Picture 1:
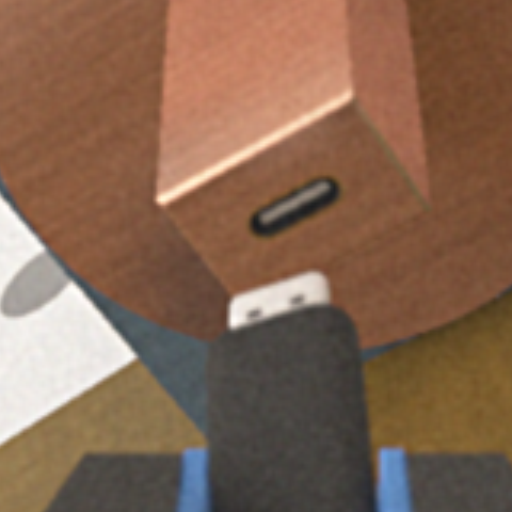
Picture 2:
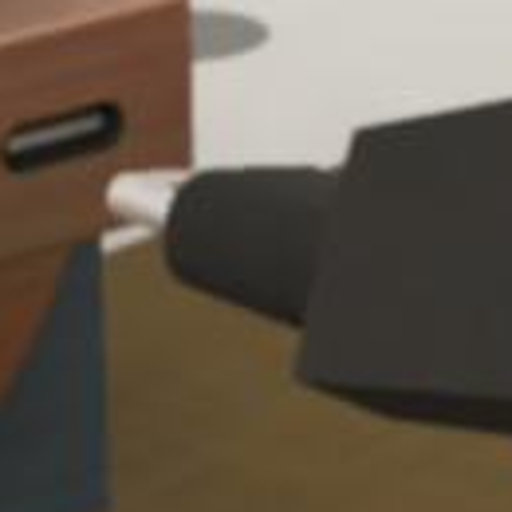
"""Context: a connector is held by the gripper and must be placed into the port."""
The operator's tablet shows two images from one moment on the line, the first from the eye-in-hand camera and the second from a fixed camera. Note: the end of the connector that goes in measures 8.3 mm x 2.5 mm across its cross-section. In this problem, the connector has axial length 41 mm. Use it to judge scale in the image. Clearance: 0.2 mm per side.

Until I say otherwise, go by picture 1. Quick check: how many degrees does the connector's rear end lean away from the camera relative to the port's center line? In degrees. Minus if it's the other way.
-1

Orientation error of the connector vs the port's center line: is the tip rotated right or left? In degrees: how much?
left, 1°

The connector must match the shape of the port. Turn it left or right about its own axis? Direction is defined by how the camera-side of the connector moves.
left

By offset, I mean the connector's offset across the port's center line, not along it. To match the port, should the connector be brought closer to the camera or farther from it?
Closer

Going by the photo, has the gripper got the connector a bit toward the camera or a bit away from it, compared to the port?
A bit away from the camera, 0.7 mm.

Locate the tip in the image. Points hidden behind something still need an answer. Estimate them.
(279, 295)

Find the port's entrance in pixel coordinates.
(294, 207)

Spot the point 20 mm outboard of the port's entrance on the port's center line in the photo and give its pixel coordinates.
(299, 349)

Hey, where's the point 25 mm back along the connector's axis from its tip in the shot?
(291, 493)

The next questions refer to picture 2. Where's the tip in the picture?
(163, 192)

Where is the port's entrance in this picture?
(62, 136)

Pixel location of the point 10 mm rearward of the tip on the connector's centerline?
(280, 236)

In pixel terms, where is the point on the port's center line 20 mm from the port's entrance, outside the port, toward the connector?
(278, 226)

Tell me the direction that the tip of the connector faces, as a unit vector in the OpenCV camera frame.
[-0.57, -0.30, 0.76]

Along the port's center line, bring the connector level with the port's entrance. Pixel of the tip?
(39, 140)

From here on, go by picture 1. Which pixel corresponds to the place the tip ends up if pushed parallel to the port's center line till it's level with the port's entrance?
(277, 215)
